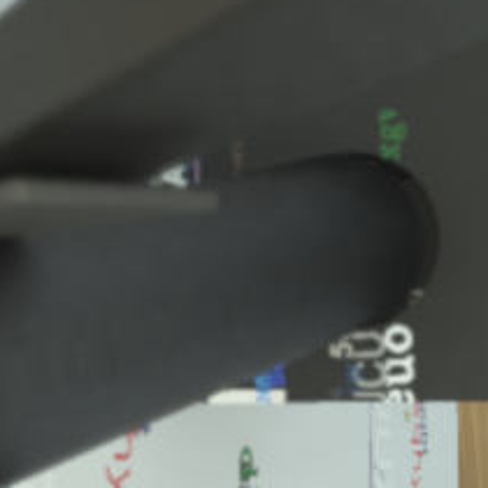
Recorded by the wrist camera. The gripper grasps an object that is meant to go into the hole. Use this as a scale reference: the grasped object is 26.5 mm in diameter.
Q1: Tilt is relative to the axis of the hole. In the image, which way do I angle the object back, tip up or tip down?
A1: Tip down
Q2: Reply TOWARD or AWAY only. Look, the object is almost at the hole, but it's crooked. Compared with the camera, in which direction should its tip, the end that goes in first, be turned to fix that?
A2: AWAY
